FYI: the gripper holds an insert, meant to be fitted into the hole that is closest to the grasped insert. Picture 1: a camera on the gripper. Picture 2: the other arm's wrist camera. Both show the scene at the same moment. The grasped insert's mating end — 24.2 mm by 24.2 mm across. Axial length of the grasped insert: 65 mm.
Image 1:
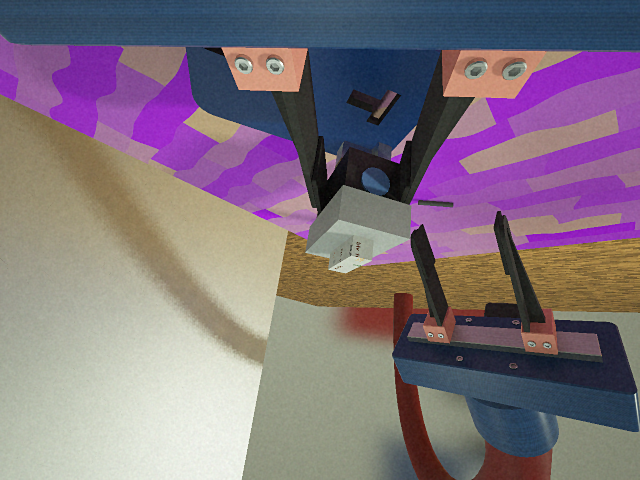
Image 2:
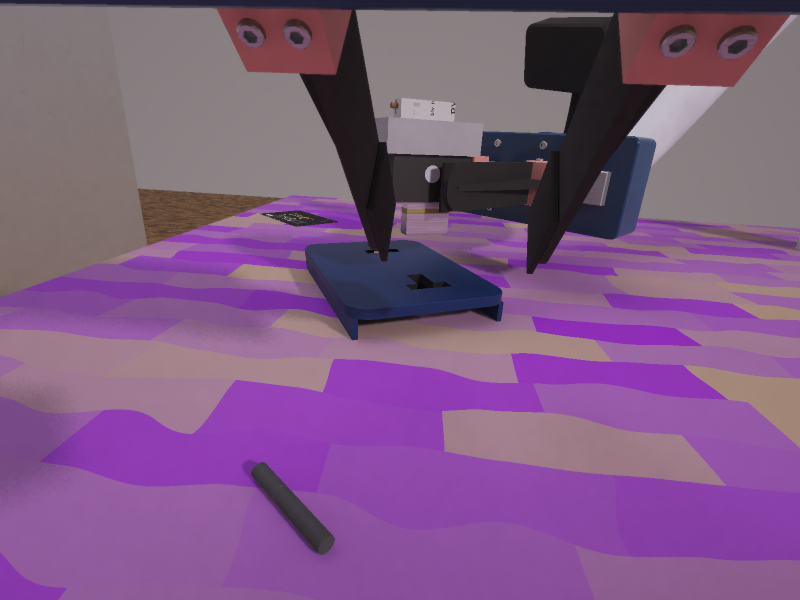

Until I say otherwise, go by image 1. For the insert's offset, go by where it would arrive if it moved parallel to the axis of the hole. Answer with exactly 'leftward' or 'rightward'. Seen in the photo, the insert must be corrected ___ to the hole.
rightward
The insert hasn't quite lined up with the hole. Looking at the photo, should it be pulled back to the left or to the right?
It should be pulled back to the right.
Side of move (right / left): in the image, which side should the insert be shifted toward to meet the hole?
Right
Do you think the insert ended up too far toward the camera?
No
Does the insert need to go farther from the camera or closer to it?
Closer to the camera, by 4.6 mm.
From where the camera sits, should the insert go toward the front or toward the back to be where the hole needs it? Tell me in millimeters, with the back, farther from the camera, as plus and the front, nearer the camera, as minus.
-4.6 mm
